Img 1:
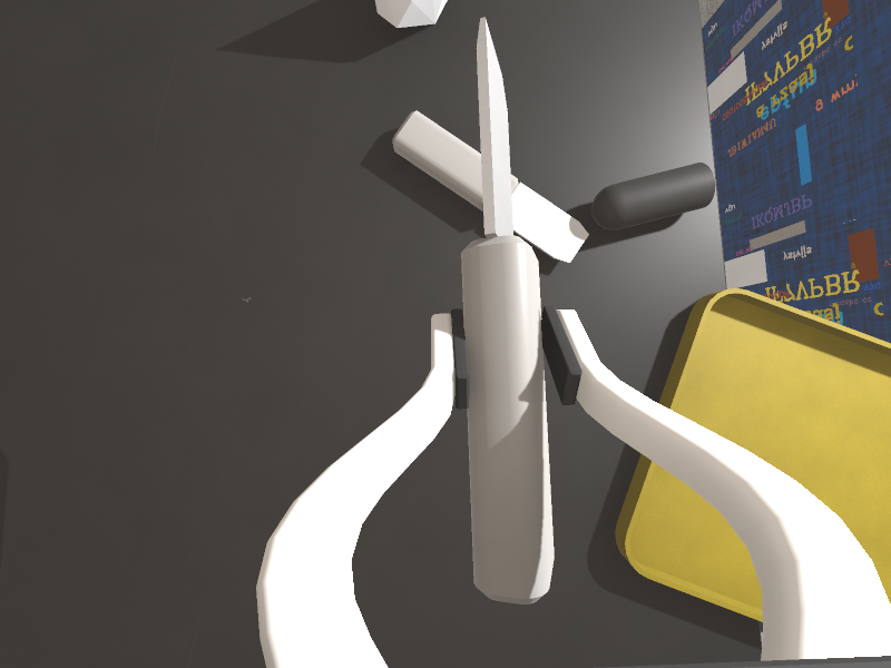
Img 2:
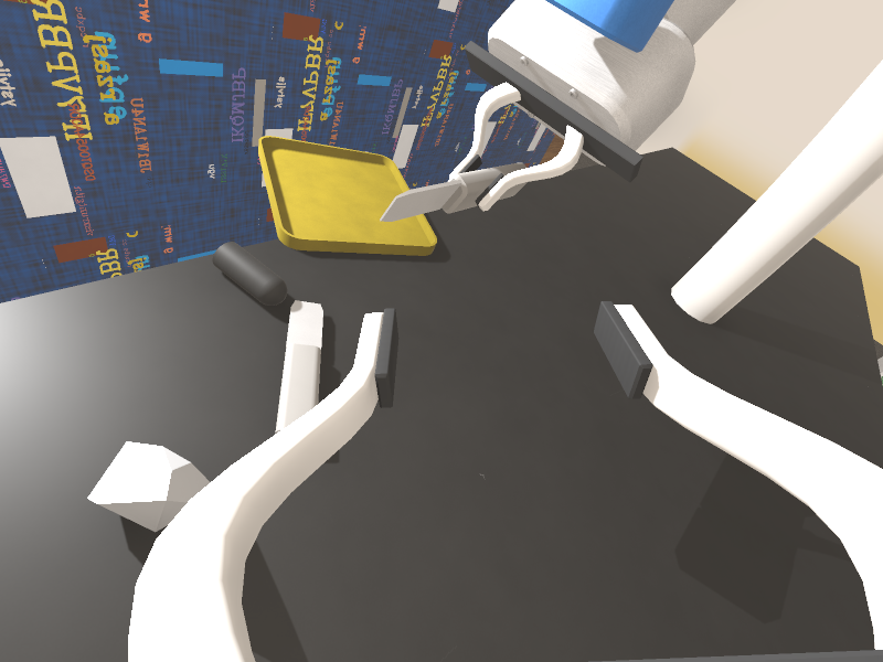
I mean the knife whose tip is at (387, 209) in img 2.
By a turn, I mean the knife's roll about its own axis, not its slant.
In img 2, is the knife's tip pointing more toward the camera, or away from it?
Toward

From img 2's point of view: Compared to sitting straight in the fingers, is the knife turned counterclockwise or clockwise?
Clockwise

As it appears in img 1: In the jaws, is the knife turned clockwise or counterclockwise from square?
Counterclockwise

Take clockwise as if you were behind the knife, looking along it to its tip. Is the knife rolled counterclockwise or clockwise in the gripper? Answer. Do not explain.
Counterclockwise

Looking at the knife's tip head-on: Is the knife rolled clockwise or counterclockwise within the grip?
Clockwise
